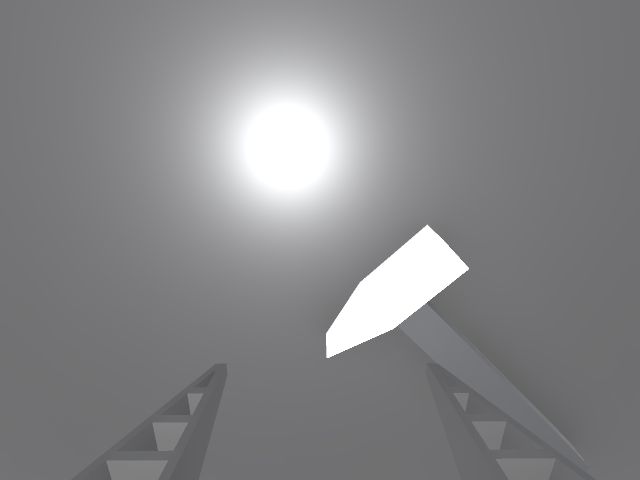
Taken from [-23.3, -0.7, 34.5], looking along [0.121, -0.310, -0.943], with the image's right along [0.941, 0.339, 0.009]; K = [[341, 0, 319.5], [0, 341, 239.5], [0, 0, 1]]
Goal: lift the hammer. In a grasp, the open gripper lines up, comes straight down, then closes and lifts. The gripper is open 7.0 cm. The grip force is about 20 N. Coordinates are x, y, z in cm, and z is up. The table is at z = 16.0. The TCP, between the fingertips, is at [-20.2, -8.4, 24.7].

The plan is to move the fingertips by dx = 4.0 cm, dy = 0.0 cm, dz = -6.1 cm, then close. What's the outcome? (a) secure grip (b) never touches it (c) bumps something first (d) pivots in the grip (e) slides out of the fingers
b

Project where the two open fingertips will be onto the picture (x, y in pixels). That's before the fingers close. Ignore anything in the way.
[327, 310] and [458, 310]

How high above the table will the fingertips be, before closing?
2.6 cm

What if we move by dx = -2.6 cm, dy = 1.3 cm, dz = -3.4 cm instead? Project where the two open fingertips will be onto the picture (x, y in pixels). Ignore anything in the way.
[194, 272] and [359, 272]

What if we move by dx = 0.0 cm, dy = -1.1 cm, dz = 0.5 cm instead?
[215, 404] and [416, 403]

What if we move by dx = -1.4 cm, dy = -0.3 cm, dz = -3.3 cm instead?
[212, 315] and [371, 315]

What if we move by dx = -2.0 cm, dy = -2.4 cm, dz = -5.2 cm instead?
[201, 325] and [339, 324]
